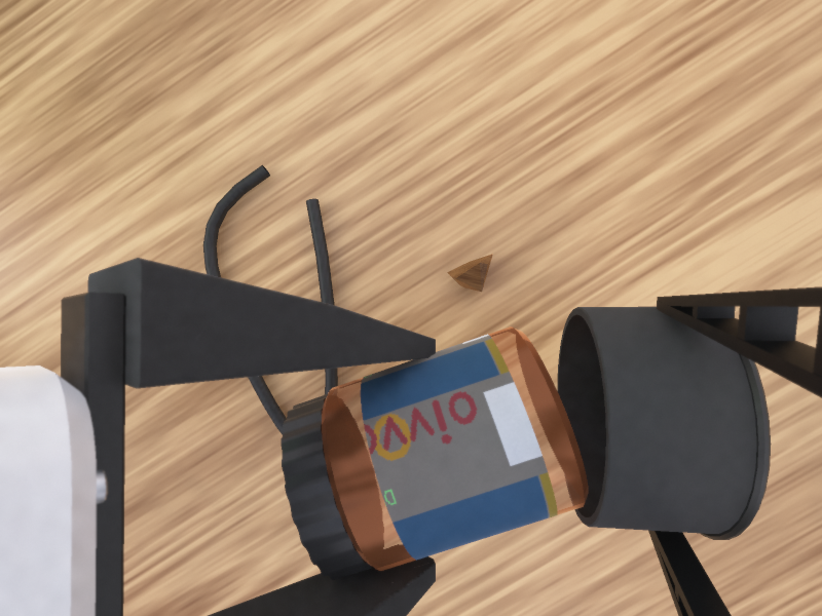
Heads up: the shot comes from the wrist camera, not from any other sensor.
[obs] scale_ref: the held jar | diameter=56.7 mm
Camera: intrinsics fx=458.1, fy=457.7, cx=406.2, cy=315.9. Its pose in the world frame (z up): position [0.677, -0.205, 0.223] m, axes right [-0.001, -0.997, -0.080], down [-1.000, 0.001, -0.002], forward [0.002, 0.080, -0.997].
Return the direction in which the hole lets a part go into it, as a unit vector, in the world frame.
[0.00, -1.00, 0.05]

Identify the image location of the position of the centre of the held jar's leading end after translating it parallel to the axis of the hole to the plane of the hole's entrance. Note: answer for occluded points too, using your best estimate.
(579, 411)

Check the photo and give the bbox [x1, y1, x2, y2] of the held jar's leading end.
[515, 331, 587, 497]

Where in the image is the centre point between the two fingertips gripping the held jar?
(418, 453)

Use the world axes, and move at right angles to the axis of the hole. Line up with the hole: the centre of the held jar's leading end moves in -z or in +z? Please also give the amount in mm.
-z, 2.8 mm

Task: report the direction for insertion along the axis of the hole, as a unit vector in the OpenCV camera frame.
[0.99, 0.00, -0.13]

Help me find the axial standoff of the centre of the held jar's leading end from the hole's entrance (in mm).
9.3 mm

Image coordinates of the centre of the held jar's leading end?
(547, 410)

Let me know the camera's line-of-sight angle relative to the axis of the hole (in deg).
77°

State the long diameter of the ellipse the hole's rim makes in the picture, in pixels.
202 px

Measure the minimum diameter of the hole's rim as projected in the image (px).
47 px

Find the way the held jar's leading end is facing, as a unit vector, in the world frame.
[0.33, -0.94, -0.02]

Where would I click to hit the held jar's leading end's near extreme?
(565, 410)

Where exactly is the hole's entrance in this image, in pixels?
(577, 411)

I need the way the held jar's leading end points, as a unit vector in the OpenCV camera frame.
[0.94, -0.33, -0.06]

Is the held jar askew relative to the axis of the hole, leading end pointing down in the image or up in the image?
up

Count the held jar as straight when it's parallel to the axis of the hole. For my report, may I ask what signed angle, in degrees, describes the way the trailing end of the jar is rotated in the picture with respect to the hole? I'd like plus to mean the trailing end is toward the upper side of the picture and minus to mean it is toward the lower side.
-20°

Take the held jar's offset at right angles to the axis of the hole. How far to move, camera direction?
2.9 mm away from the camera.

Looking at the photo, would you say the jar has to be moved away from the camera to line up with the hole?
Yes

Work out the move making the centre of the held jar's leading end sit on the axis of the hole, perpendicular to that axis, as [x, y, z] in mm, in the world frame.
[-0.7, -0.1, -2.8]

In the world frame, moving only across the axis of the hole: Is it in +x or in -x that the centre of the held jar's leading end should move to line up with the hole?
-x

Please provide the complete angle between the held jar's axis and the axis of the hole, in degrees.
20°
